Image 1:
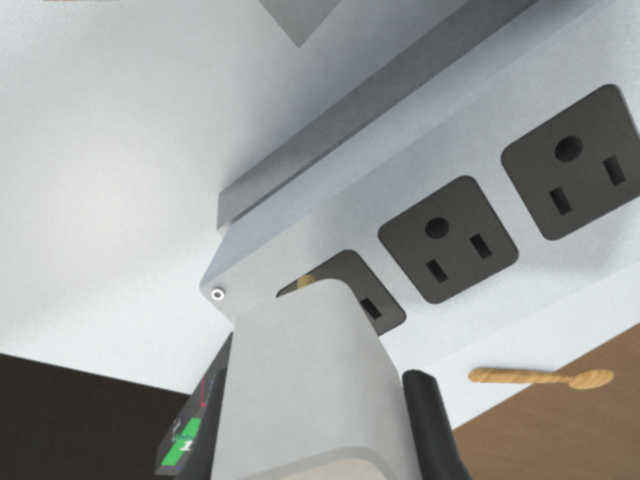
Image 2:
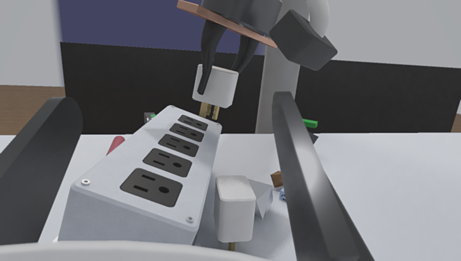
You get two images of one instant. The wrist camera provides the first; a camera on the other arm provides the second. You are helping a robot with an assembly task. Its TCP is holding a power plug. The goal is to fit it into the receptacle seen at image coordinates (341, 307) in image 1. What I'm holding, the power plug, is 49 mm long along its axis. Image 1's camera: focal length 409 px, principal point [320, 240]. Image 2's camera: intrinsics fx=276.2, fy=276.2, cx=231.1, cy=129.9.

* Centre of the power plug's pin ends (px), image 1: [317, 297]
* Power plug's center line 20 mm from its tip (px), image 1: [323, 364]
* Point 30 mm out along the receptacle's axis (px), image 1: [343, 391]
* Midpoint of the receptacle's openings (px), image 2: [193, 122]
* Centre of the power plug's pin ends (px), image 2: [209, 117]
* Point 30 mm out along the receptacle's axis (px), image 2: [203, 95]
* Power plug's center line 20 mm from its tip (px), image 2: [213, 98]
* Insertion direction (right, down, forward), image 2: [-0.37, 0.89, 0.28]
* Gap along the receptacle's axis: 11.3 mm
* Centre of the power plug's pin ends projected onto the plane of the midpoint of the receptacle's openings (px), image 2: [205, 127]
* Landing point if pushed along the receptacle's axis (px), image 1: [319, 273]
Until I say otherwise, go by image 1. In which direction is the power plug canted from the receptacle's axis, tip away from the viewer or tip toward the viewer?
Toward
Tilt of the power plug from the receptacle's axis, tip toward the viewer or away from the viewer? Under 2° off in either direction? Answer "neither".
Toward
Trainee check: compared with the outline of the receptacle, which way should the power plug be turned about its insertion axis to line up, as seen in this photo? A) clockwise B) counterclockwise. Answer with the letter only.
B
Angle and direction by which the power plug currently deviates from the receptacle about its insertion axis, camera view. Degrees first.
12° clockwise
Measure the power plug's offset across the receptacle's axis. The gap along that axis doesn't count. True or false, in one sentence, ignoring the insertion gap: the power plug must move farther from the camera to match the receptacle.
True, it must move farther from the camera.
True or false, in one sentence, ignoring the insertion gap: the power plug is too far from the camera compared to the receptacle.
False, it is not too far from the camera.
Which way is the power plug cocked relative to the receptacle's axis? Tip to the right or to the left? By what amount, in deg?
5° left
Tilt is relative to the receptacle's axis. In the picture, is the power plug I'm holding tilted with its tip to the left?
Yes
